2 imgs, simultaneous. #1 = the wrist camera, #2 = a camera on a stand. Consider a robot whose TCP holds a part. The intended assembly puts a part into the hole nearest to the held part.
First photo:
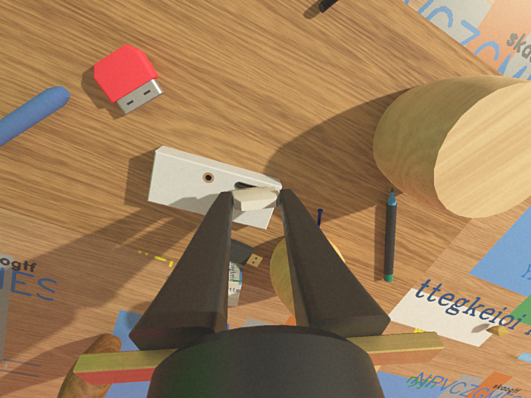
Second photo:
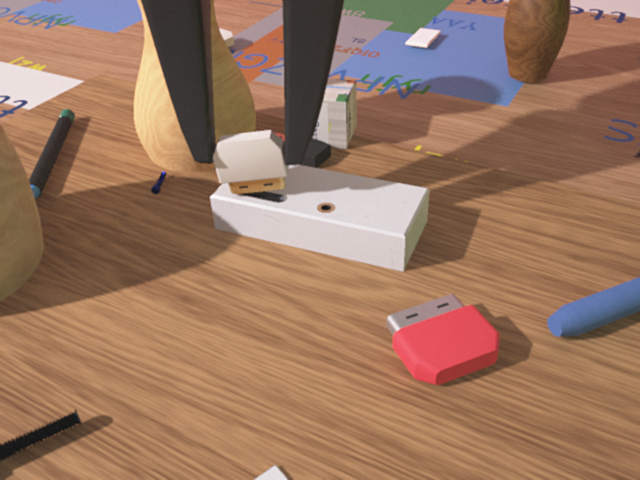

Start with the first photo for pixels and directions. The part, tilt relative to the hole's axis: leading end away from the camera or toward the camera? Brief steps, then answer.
Leading end at (252, 190)
20 mm back along its center line: (256, 200)
If it were straight, that would be at (253, 201)
The difference has a component of 0.9 px toward the camera
At about 1.35 px/mm, that's 0.9 / 1.35 = 0.7 mm
Its back end leans asin(0.7 / 20) = 2° that way, so its leading end points away from the camera
=> Away
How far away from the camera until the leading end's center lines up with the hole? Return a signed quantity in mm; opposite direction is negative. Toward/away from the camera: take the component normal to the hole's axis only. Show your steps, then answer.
The first photo: leading end at (252, 190), hole at (252, 189)
The second photo: leading end at (258, 188), hole at (259, 194)
Let g be the gap along the axis, d the offset away from the first photo's camera, and s the offset to the right in the first photo
s ≈ 0.0 mm
In the first photo it looks 0.9 mm out along the axis: 0.36 g + 0.93 d = 0.9
In the second photo it looks 2.5 mm out along the axis: 0.84 g + 0.54 d + 0.07 s = 2.5
Solving: g = 3.1 mm, d = -0.2 mm
=> 0.2
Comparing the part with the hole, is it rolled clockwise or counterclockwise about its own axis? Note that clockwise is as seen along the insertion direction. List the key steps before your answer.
Across its leading end, its midline runs from (235, 192) to (269, 189)
Matched to the hole, that would run from (235, 186) to (268, 194)
So it's rolled about 20° counterclockwise
=> Counterclockwise
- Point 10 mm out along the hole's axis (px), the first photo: (252, 194)
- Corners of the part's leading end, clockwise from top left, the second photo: (232, 188), (286, 182), (285, 189), (230, 195)
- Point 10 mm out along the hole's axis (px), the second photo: (257, 175)
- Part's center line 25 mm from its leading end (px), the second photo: (246, 142)
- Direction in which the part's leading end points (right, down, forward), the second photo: [0.16, 0.77, 0.62]
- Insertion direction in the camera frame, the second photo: [0.04, 0.80, 0.60]
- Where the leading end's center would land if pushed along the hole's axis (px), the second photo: (258, 194)
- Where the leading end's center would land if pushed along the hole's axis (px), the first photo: (252, 189)
